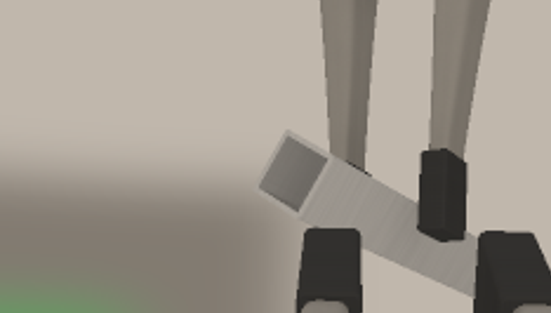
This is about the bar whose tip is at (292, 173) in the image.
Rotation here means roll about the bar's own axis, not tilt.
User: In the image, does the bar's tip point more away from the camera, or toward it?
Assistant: toward
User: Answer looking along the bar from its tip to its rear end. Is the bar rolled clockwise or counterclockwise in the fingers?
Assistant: clockwise
